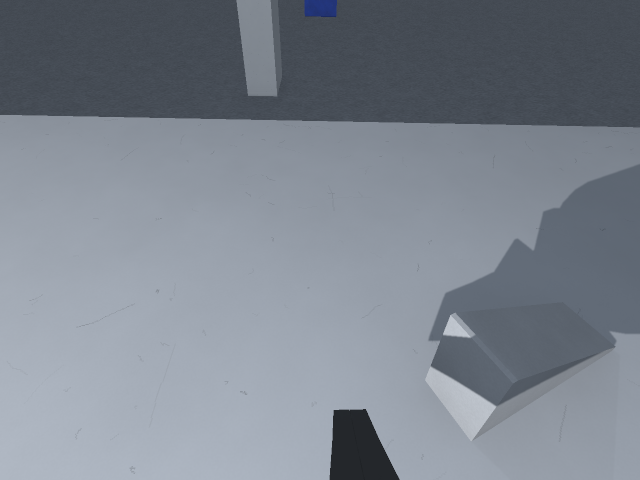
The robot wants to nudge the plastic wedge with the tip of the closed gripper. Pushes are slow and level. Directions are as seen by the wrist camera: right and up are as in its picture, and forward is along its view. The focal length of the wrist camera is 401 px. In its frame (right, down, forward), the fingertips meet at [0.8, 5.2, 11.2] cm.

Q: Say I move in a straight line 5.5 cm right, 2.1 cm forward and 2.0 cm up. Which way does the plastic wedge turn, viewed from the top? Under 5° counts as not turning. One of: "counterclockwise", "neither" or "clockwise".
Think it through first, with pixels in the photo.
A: The push goes from [349, 427] to [508, 338].
In the photo, it goes mostly right.
The center of mass is at [513, 357]. Projected to the push's height, it's at [536, 323].
The push's line passes through the center of mass.
Pushing right, through the center of mass, slides it with almost no turn.
Answer: neither
